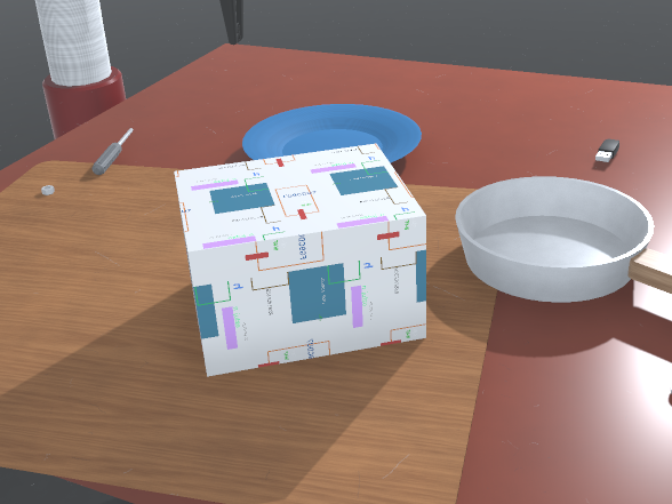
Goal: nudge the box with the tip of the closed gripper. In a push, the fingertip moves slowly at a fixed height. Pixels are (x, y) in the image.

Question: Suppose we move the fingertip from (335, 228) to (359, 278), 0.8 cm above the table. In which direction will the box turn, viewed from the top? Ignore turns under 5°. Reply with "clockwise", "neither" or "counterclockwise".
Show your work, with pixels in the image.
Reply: In the image, it goes mostly down.
The center of mass is at (297, 252). Projected to the push's height, it's at (301, 298).
The push's line passes right of the center of mass.
Pushing down, right of the center of mass, turns it clockwise.
Answer: clockwise
